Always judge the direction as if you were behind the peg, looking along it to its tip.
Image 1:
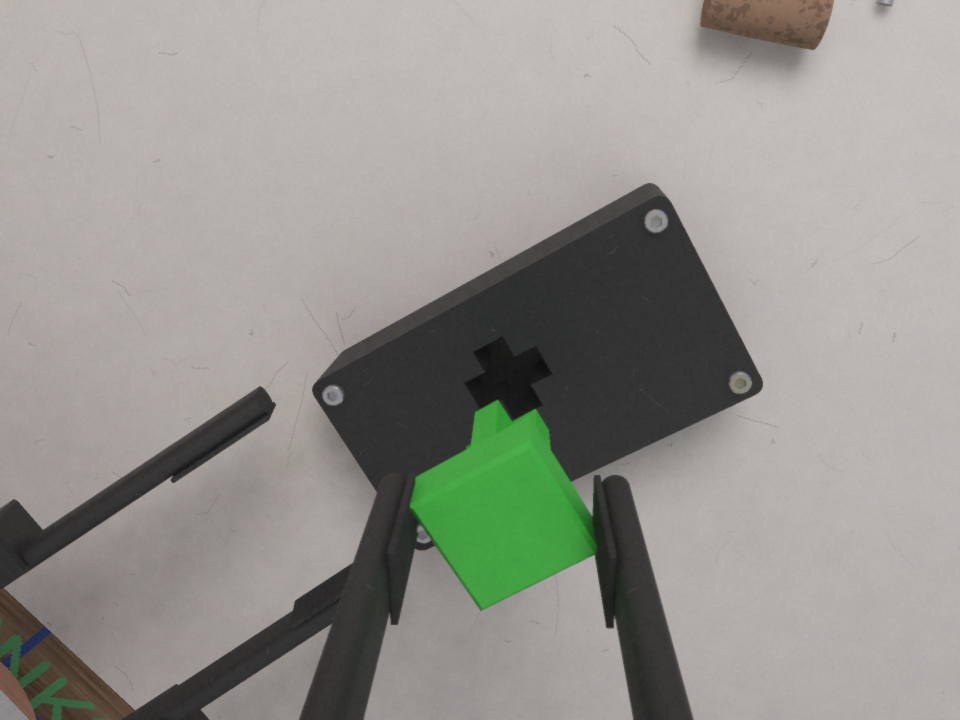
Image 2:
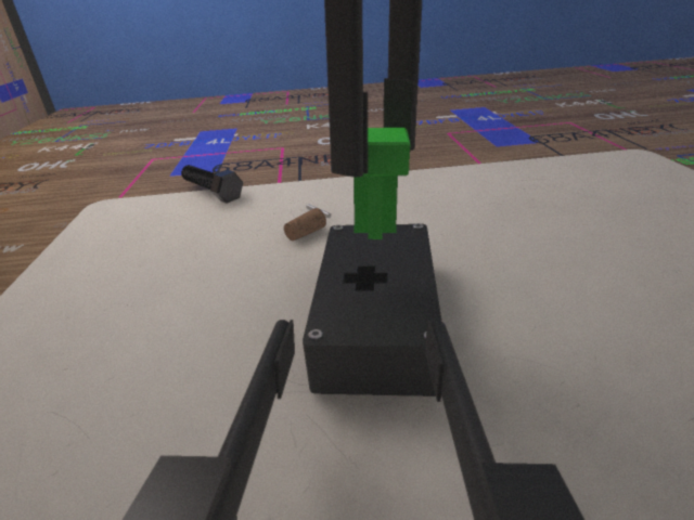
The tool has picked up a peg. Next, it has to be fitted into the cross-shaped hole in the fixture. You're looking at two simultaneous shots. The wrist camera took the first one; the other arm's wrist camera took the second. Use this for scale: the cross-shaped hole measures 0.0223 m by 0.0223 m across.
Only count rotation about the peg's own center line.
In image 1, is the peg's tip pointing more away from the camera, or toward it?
away
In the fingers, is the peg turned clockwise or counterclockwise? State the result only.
counterclockwise
